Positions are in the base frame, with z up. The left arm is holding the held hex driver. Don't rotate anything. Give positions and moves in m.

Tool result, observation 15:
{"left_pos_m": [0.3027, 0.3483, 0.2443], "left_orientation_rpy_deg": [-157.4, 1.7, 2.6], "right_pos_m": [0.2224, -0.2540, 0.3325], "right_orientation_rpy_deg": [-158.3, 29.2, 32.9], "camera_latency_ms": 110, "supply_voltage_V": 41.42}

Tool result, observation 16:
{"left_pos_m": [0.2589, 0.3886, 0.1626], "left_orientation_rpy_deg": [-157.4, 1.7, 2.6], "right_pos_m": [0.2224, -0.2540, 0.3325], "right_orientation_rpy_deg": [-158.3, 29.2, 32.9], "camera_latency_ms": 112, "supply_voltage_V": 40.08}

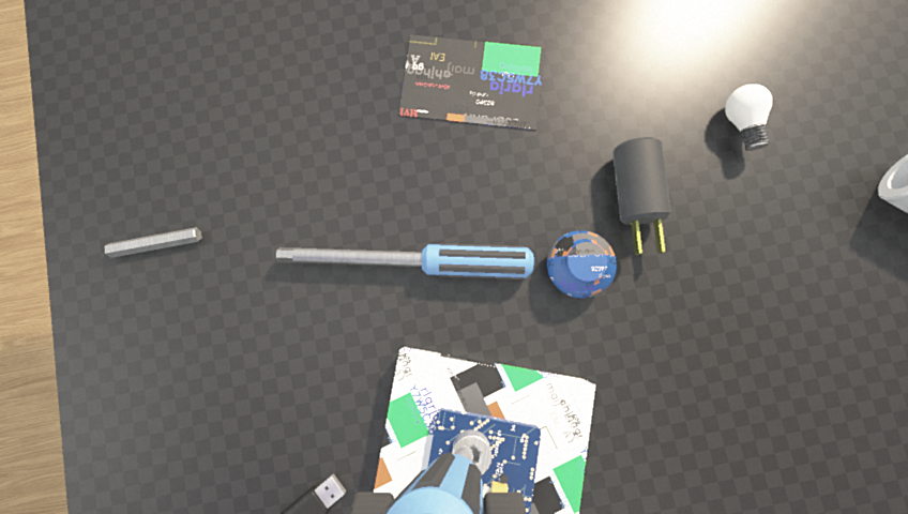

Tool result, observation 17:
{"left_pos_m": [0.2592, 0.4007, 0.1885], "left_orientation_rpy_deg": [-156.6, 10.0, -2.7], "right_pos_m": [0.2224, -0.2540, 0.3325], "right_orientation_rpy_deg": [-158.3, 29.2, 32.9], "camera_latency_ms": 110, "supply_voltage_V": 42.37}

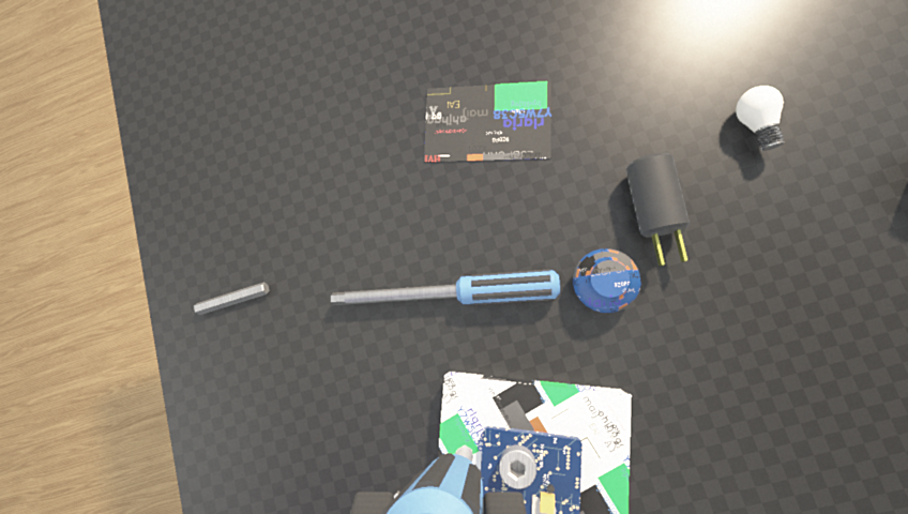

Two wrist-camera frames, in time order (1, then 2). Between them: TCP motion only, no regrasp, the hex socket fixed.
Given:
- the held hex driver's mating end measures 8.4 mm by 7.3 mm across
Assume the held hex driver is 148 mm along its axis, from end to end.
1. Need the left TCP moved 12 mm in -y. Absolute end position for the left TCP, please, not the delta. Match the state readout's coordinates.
[0.2592, 0.3887, 0.1885]
